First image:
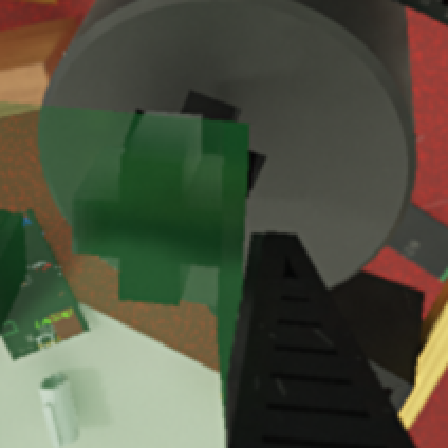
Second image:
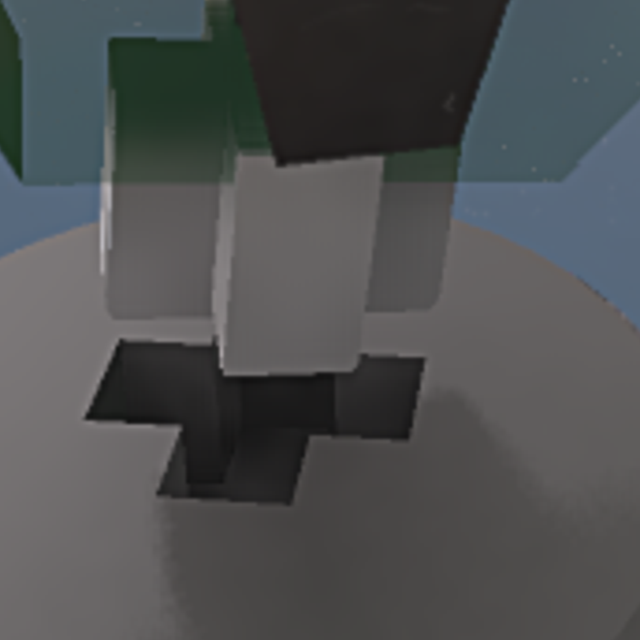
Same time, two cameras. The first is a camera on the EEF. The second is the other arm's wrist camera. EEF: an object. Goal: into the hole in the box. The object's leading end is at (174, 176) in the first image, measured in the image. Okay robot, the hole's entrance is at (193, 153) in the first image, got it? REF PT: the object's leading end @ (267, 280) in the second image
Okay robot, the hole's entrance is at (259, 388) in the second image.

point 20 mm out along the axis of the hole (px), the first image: (171, 233)
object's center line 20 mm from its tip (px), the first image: (144, 246)
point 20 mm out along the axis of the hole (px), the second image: (242, 152)
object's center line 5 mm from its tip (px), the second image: (273, 220)
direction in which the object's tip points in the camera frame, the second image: [-0.15, 0.89, 0.44]
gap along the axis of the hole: 8.1 mm
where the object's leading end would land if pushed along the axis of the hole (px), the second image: (273, 370)
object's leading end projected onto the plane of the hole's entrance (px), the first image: (182, 146)
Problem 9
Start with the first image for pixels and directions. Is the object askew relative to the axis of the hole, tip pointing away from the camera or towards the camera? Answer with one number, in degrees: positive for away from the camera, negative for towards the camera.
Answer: 7
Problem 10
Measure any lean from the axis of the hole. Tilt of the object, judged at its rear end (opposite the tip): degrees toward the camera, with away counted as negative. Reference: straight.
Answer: 7°
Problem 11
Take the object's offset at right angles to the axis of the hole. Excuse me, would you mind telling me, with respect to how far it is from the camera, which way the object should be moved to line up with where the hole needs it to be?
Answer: Farther from the camera
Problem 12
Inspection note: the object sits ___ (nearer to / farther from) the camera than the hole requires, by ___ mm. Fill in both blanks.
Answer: Nearer to, 0.8 mm
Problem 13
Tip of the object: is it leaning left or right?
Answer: Right.
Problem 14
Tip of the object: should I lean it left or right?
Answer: Left.
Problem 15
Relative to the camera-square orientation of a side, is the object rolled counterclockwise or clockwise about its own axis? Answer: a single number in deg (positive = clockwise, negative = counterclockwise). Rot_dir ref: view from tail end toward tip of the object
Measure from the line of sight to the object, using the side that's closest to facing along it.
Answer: -19
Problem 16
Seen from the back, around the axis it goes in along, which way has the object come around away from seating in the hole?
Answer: Counterclockwise
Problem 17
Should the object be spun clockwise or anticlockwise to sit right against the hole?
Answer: clockwise
